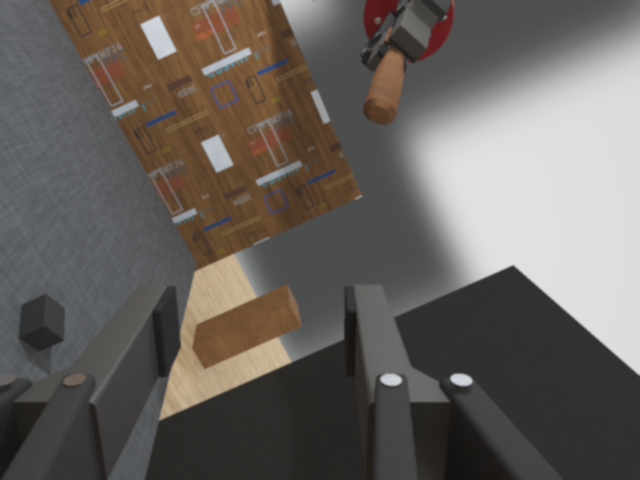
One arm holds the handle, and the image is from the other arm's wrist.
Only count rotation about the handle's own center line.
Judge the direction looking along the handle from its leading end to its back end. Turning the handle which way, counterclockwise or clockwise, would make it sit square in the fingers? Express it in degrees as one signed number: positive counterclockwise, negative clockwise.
-19.8
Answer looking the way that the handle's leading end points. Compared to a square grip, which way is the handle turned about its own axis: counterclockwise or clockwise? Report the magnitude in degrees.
19.8° clockwise
